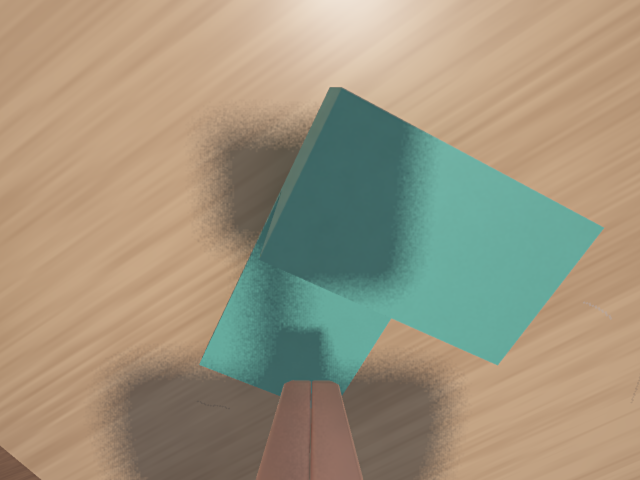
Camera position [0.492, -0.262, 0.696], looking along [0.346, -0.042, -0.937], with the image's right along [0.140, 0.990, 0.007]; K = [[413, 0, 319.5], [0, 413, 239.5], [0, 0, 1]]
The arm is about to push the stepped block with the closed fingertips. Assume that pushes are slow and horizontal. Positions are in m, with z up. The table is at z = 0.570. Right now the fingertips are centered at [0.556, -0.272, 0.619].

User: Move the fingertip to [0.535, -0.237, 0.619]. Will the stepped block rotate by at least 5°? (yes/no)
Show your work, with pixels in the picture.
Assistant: The push goes from [311, 387] to [465, 286].
In the picture, it goes mostly right.
The center of mass is at [365, 235]. Projected to the push's height, it's at [378, 277].
The push's line passes below the center of mass.
Pushing right, below the center of mass, turns it counterclockwise.
Answer: yes
